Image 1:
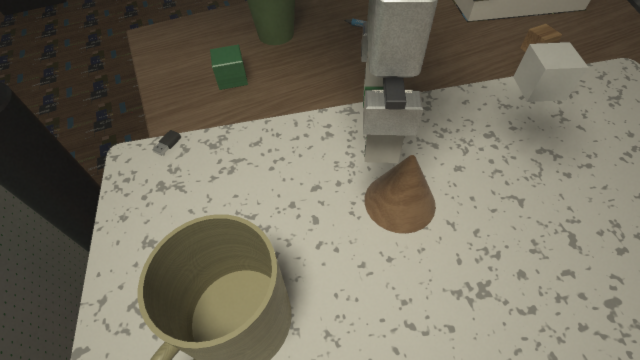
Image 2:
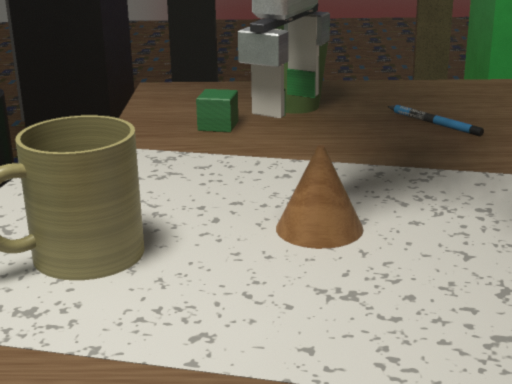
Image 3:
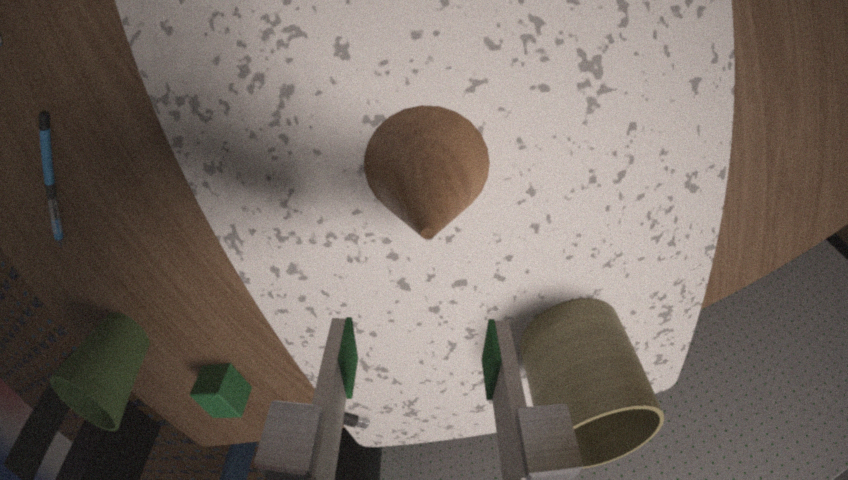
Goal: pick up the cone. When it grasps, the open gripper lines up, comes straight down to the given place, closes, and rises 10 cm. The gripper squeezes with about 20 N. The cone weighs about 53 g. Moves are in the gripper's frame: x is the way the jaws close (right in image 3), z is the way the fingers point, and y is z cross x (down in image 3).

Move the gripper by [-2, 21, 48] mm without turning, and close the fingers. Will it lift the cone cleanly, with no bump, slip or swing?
No

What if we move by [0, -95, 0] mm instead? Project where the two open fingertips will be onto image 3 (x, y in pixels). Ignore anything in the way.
[328, 74] and [519, 77]

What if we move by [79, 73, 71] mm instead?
[504, 334] and [574, 331]

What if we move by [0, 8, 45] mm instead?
[369, 280] and [471, 282]
